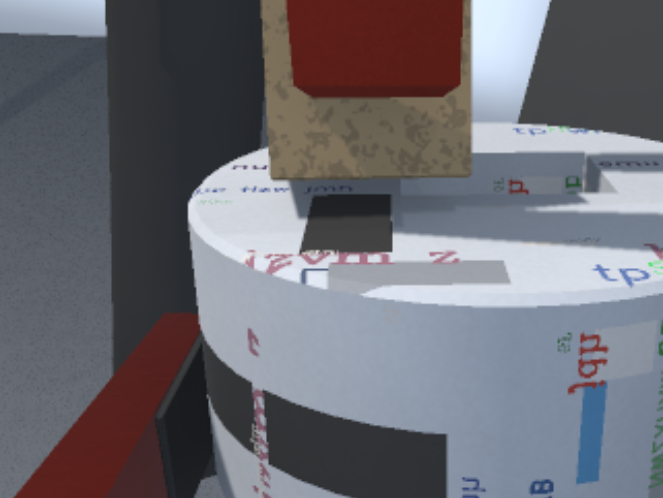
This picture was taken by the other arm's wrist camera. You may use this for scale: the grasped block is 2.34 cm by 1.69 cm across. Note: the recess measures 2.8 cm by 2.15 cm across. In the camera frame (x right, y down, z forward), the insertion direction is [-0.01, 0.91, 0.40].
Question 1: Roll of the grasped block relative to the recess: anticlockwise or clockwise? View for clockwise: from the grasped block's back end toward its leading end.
anticlockwise
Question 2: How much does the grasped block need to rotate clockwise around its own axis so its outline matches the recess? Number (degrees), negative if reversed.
+4
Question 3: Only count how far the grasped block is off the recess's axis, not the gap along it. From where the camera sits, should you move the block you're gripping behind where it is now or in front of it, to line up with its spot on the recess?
Behind
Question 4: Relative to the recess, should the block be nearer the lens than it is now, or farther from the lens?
Farther
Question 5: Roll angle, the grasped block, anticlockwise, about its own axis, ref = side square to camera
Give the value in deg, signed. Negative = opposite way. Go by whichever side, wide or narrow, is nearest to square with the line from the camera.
+3
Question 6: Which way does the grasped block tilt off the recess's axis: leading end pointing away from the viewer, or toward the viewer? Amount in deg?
toward, 9 degrees
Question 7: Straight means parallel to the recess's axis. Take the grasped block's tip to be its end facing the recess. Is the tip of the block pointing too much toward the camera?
Yes
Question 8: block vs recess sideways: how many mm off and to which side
17.4 mm, left
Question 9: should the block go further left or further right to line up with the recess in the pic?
further right
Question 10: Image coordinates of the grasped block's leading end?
(368, 171)
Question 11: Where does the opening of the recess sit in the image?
(500, 171)
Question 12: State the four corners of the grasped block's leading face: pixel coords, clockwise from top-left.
(276, 166), (451, 163), (471, 177), (270, 181)
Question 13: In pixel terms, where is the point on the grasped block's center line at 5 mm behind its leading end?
(367, 131)
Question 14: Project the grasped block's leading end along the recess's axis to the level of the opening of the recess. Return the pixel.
(369, 195)
